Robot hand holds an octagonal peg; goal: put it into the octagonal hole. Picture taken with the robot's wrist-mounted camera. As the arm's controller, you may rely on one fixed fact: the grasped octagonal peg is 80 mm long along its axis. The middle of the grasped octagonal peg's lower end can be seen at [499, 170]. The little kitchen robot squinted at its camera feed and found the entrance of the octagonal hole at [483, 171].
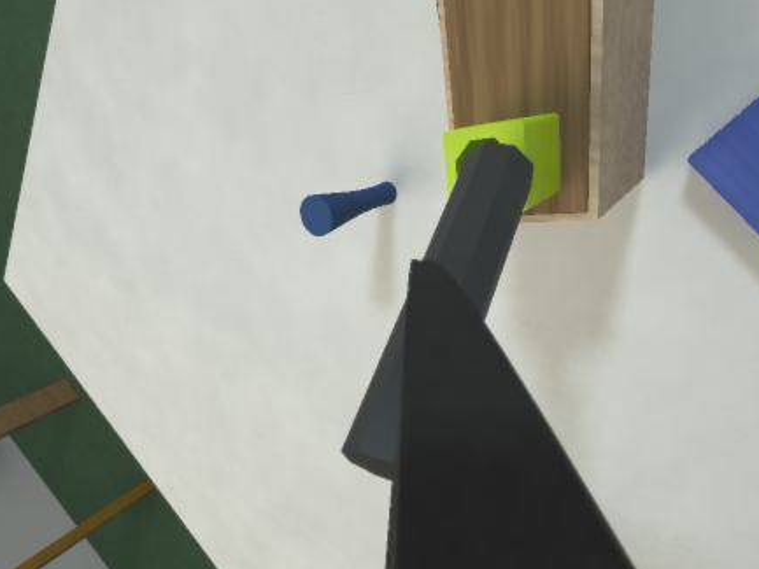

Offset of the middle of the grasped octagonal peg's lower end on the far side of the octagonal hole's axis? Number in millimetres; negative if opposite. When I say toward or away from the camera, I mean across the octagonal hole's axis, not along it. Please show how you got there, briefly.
Tip at [499, 170], octagonal hole at [483, 171]
Gap along the axis ≈ 12.1 mm
Pushed straight in, it lands at [516, 164]
Its miss has a component of 33.4 px nearer to the camera
Scale that way ≈ 3.59 px/mm
Offset = 33.4 / 3.59 = 9.3 mm
Answer: -9.3

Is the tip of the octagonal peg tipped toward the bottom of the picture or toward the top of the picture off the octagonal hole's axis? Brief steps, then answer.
Tip at [499, 170]
50 mm back along its center line: [434, 339]
If it were straight, that would be at [393, 210]
The difference has a component of 142.1 px toward the bottom of the picture
At about 5.13 px/mm, that's 142.1 / 5.13 = 27.7 mm
Its rear end leans asin(27.7 / 50) = 34° that way, so its tip points toward the top of the picture
Answer: up

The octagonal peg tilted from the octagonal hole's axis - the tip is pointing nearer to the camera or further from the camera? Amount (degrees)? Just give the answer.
9 degrees nearer

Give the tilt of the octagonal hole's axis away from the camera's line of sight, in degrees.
24

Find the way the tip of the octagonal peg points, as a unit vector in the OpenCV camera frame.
[0.36, -0.85, 0.38]

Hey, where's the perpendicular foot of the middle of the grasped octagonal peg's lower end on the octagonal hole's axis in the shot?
[465, 178]
